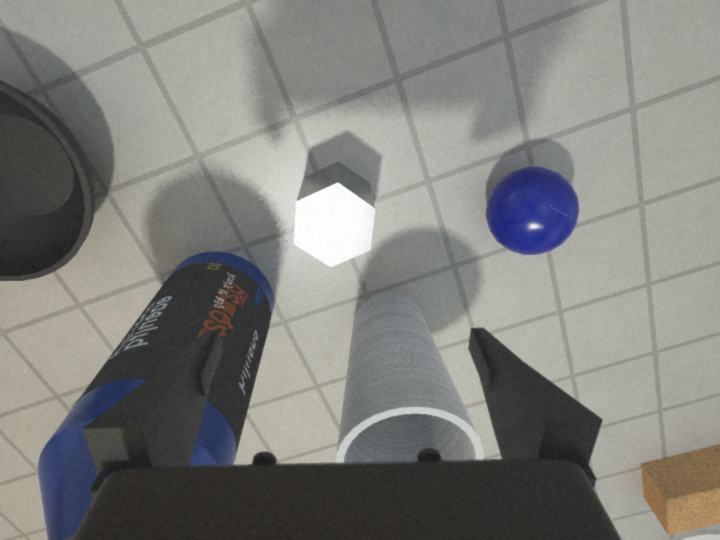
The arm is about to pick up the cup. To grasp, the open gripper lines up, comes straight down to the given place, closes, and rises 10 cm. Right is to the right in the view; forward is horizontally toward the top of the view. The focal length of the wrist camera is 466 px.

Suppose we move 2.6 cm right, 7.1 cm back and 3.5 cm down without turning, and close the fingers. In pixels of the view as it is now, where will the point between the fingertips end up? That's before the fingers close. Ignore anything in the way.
[403, 421]

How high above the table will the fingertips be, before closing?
8.5 cm

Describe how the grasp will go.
It's held firmly, and lifts cleanly.

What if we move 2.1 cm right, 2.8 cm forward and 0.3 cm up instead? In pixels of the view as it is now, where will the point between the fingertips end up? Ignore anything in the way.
[415, 268]

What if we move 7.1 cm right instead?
[554, 336]

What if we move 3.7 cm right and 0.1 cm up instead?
[455, 340]

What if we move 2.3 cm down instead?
[346, 304]

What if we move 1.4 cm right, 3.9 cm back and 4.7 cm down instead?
[376, 349]

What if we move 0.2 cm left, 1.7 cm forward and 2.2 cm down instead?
[340, 265]

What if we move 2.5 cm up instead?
[346, 391]
